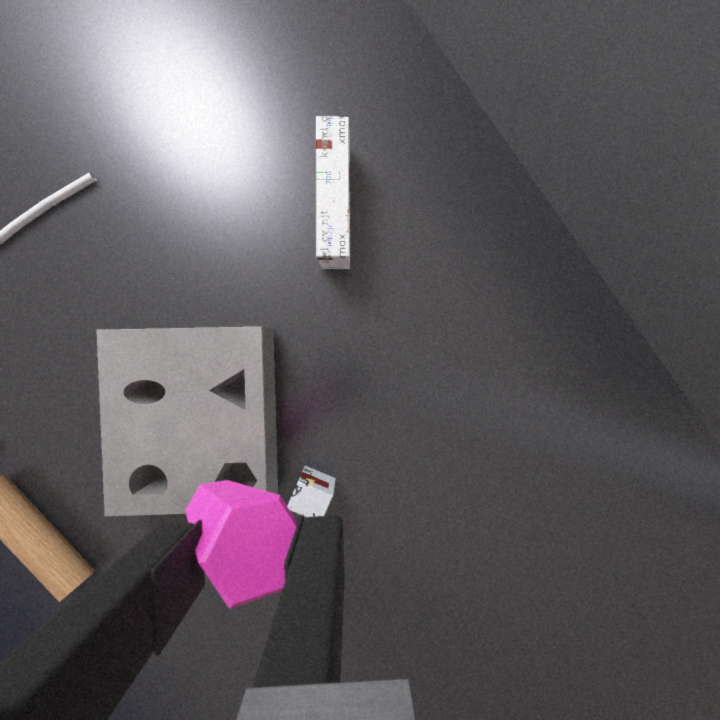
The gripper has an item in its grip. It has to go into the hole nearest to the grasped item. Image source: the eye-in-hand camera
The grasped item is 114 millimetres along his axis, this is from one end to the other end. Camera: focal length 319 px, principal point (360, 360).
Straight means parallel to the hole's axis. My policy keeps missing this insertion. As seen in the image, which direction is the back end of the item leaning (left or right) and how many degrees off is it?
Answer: Right, 28 degrees

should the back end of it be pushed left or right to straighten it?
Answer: left

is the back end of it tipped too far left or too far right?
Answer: right

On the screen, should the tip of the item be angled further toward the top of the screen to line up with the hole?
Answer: Yes

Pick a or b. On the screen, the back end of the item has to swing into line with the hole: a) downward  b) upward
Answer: a
